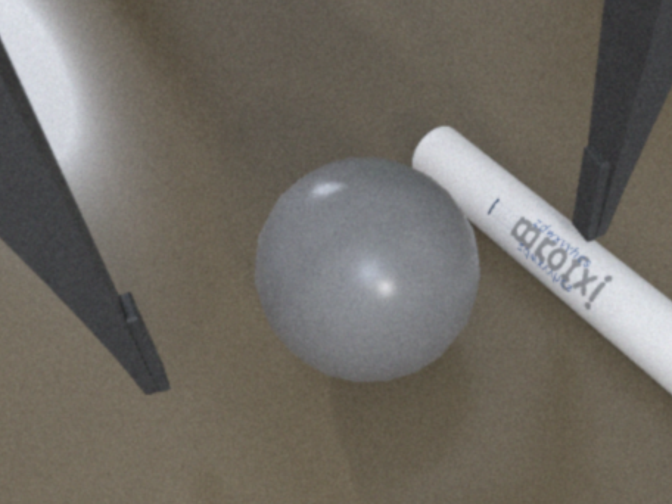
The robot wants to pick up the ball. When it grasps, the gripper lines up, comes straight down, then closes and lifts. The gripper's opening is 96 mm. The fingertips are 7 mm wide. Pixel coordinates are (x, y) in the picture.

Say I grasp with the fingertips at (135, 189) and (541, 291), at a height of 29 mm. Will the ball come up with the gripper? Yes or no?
Yes
